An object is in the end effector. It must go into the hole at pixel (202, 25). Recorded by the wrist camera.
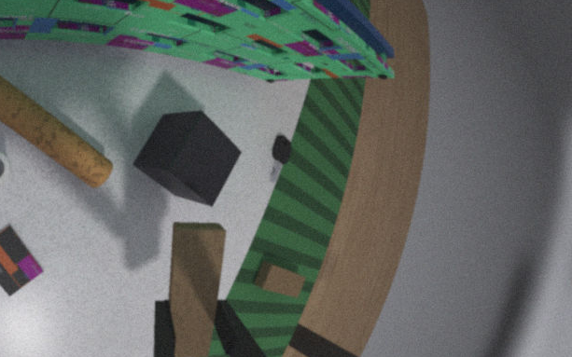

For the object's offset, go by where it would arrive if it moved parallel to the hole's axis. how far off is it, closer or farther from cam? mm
farther, 10.9 mm

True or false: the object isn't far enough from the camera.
False

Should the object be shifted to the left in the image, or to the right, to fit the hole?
It should be shifted to the left.
